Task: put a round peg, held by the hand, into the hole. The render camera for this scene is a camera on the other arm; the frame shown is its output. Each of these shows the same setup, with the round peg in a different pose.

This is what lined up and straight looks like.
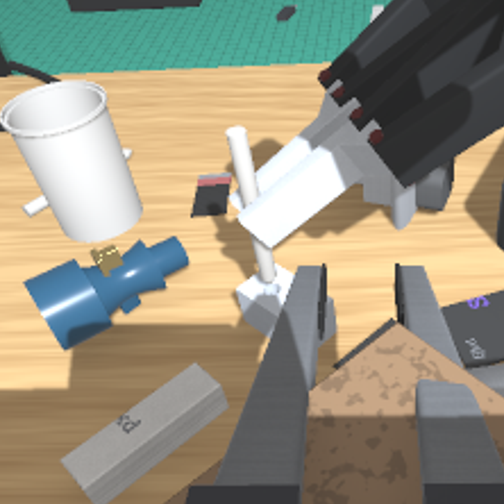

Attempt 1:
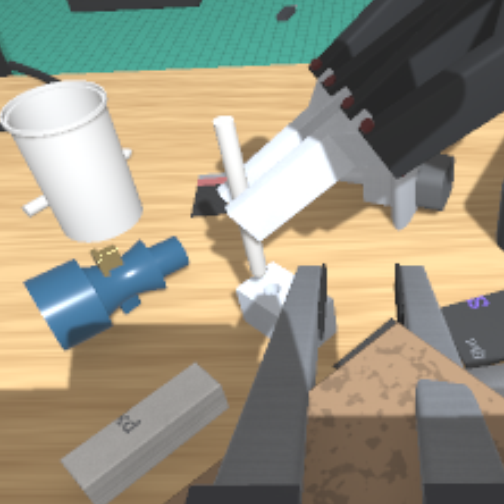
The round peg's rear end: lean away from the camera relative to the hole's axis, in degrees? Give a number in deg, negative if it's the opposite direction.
0
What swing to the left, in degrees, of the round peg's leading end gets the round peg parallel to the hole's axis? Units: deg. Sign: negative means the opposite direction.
0
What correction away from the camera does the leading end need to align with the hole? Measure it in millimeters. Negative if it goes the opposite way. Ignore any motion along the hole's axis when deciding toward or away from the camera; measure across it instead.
+1.8
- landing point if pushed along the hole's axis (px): [264, 294]
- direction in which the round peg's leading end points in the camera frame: [0.06, 0.71, 0.71]

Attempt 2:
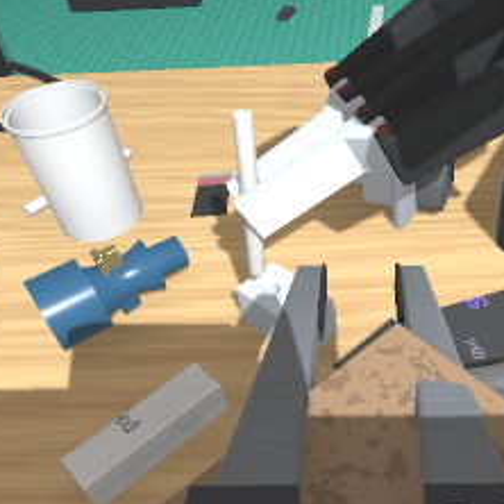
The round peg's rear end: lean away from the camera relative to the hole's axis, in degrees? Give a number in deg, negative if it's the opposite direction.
+2
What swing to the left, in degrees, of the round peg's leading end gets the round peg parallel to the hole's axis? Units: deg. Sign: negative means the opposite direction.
-6
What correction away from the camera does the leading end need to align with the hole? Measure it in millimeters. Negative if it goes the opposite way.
+0.5
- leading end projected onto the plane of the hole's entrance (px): [261, 292]
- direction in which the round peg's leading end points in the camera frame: [-0.04, 0.75, 0.66]

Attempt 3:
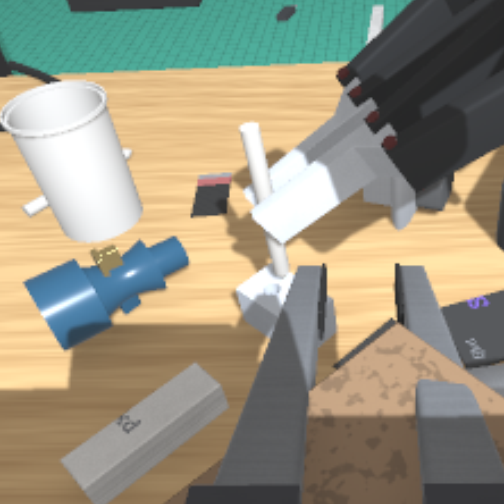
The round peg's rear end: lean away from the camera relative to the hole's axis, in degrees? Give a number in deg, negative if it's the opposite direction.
+1
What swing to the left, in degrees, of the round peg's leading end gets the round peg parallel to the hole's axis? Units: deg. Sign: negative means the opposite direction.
+1
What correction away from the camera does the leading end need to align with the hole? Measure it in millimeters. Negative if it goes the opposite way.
-2.7
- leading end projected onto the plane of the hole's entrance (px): [284, 282]
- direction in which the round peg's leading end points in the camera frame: [0.07, 0.71, 0.70]

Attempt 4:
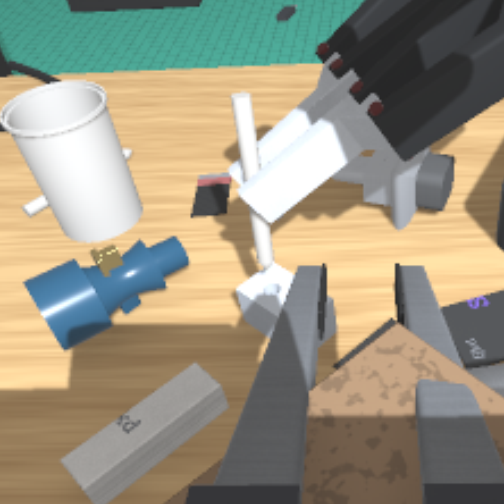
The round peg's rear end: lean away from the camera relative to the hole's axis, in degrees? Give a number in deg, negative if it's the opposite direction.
+10
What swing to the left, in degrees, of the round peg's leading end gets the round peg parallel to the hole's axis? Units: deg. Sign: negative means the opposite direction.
-3
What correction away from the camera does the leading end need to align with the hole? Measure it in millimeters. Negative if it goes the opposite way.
-1.4
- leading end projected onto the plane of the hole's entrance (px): [271, 287]
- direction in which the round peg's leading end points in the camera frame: [0.04, 0.83, 0.56]

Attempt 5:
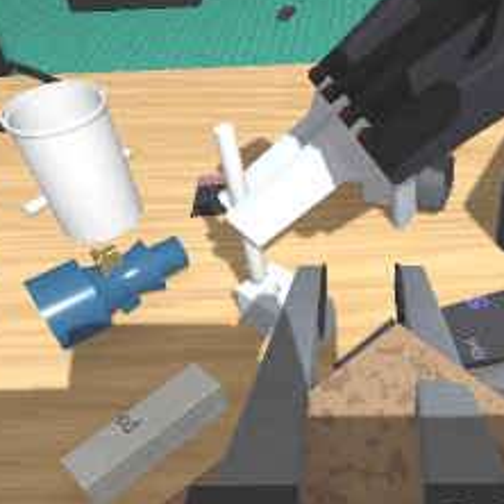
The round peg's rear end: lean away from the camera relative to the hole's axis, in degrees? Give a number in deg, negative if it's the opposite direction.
0
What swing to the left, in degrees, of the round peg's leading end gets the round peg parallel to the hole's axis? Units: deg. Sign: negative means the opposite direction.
0
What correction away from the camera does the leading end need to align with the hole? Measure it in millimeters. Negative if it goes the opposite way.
+0.4
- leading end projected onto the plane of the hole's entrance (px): [263, 292]
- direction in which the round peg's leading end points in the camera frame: [0.06, 0.71, 0.71]

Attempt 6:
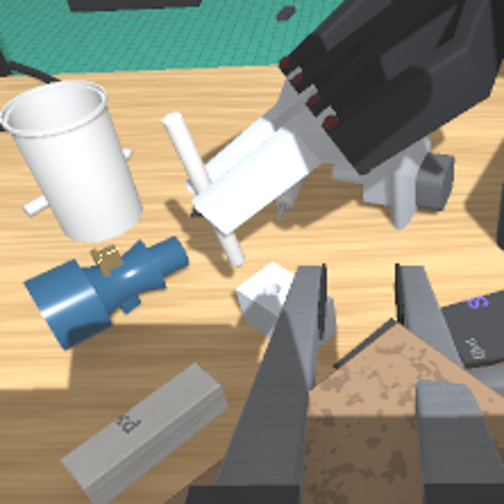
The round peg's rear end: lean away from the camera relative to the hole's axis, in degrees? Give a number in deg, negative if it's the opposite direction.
-1
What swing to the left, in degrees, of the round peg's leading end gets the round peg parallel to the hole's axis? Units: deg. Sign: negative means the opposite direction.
+7
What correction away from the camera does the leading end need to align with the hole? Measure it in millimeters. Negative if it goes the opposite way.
-6.2
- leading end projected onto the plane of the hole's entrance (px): [245, 285]
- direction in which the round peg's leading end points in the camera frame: [0.17, 0.66, 0.73]

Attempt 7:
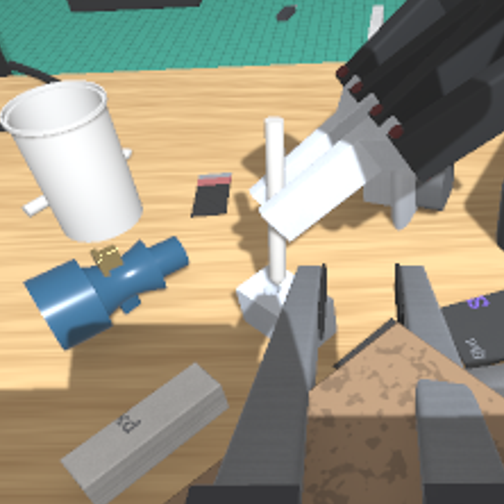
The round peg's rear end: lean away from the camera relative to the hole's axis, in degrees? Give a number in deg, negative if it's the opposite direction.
+7
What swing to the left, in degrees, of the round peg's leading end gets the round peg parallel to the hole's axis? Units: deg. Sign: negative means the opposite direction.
-9
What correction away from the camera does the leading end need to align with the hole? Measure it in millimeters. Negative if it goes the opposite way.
-0.3
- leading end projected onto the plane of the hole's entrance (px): [278, 287]
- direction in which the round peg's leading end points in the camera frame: [-0.06, 0.81, 0.58]
